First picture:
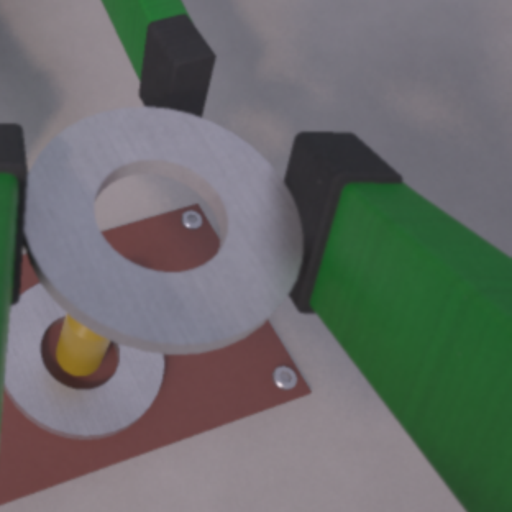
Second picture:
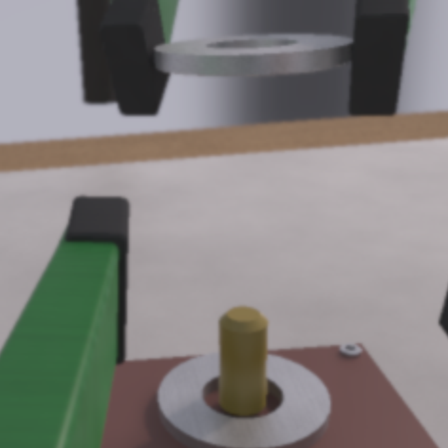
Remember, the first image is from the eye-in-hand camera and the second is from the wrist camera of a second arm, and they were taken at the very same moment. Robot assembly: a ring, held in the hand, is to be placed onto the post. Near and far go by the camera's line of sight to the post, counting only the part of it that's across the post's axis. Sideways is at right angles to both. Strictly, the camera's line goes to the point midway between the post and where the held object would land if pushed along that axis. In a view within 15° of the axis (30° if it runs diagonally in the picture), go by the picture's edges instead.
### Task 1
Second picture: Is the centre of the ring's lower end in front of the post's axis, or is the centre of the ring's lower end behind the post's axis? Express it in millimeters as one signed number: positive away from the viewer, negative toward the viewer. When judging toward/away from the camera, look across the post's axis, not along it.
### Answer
11
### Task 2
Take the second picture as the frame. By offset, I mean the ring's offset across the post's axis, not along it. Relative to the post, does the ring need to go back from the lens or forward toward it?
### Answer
Forward toward the lens, 11 mm.
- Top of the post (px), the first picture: (93, 313)
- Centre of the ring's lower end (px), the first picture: (155, 226)
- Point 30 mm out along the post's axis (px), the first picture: (115, 252)
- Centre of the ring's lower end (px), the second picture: (251, 62)
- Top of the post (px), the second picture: (243, 313)
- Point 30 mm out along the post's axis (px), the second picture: (244, 197)
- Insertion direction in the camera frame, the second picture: [0.05, 0.92, 0.38]
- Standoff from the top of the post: 59 mm
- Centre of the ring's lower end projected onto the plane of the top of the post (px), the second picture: (247, 294)
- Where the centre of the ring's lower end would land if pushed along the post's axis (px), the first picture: (99, 358)
